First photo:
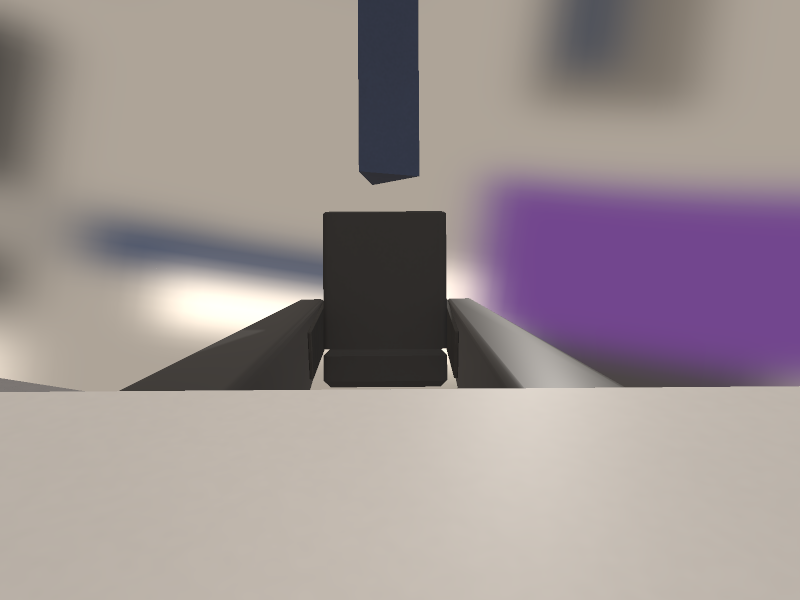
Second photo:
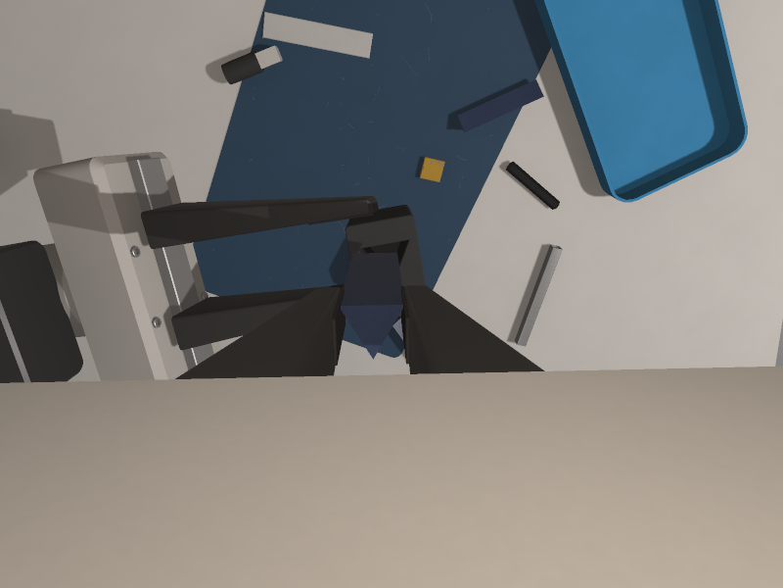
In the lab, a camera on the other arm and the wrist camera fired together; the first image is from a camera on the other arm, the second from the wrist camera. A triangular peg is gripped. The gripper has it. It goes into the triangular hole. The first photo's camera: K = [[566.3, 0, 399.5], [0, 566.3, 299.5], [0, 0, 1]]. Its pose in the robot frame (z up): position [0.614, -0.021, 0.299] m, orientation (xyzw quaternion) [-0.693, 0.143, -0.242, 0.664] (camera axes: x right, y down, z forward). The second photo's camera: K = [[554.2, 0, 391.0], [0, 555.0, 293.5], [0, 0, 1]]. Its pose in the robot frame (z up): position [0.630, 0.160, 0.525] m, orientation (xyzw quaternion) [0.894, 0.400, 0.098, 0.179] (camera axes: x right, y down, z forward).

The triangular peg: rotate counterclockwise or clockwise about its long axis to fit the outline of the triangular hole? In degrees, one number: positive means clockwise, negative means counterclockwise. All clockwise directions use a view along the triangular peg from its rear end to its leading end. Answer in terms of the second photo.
-9.2
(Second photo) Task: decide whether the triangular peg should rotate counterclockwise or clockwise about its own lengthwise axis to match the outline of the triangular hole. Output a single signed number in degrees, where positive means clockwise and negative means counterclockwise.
-9.2
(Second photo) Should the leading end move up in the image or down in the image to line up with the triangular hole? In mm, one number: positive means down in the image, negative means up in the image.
-0.4
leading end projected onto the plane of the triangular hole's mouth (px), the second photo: x=375, y=260
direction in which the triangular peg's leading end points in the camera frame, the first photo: [0.01, 1.00, -0.01]
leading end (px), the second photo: x=375, y=265
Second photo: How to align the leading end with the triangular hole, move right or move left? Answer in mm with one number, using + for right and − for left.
4.1
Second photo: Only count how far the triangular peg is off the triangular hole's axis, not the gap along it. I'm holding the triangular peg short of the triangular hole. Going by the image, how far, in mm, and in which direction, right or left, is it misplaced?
4.1 mm, left
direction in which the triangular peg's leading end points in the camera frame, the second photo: [-0.02, -0.25, 0.97]
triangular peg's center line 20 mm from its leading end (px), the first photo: x=383, y=102
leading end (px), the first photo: x=383, y=177
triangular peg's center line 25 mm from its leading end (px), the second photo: x=374, y=280
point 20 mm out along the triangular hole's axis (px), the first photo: x=385, y=146
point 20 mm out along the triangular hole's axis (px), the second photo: x=386, y=269
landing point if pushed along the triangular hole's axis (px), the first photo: x=383, y=217
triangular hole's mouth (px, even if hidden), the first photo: x=385, y=219
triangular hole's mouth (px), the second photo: x=385, y=259
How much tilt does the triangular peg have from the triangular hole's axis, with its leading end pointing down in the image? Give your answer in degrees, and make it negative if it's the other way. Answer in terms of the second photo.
0.0
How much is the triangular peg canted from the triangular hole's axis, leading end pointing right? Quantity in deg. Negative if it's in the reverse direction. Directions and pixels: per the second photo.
0.0
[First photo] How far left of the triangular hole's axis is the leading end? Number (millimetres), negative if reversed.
0.4
